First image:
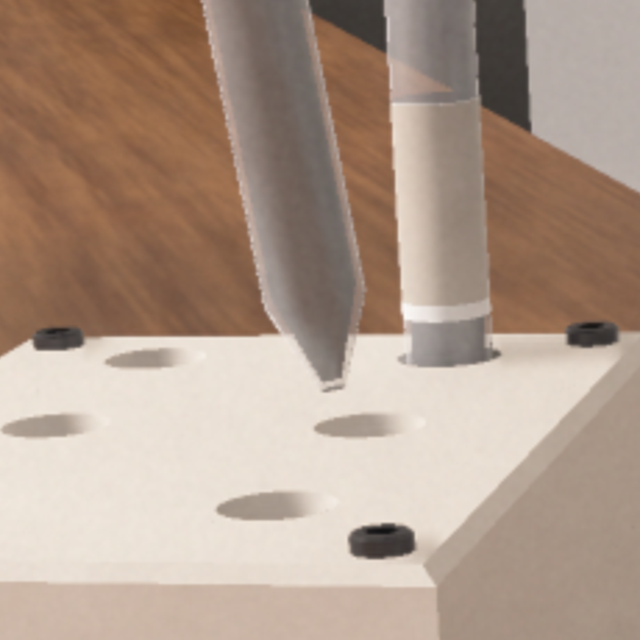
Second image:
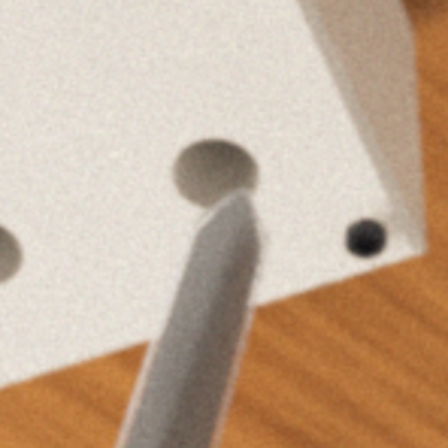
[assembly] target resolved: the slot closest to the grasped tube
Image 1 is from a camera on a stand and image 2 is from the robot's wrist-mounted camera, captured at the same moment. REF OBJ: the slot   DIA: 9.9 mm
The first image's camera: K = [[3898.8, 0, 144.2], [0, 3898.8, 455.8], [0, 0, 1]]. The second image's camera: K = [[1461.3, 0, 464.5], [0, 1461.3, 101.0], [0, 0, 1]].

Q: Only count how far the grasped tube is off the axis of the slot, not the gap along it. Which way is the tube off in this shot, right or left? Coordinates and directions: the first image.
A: It's off to the right.
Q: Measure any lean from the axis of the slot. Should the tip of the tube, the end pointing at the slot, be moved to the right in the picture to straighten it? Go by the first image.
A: No
